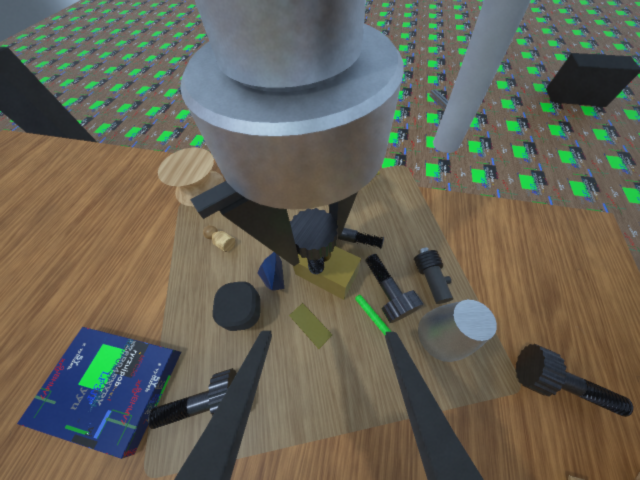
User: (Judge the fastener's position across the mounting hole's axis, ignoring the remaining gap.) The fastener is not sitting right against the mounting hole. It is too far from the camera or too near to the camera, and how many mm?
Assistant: Too near to the camera, by 17.6 mm.
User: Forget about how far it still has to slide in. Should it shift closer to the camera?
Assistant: No
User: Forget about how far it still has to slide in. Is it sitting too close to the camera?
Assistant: Yes
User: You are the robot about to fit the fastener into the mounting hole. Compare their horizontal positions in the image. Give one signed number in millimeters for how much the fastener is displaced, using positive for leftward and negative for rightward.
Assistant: +8.0 mm
